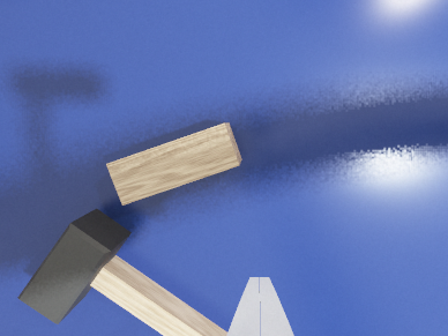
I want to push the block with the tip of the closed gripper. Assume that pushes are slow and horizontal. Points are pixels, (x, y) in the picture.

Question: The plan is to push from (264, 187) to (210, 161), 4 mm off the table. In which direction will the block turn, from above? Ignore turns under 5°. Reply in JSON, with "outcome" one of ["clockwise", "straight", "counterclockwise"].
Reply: {"outcome": "counterclockwise"}
